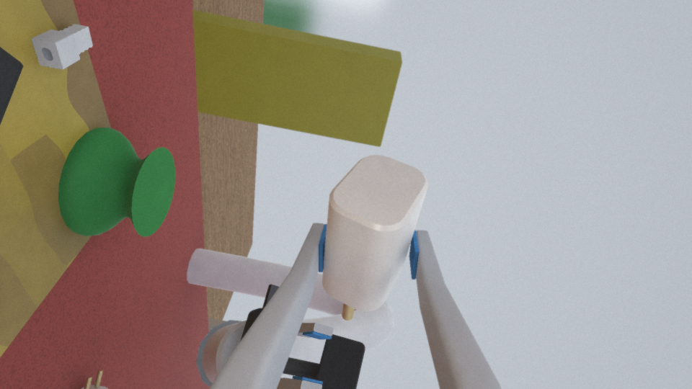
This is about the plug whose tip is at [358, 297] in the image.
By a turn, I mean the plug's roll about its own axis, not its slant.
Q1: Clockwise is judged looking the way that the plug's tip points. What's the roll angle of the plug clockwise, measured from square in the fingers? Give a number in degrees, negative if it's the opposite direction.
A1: +24
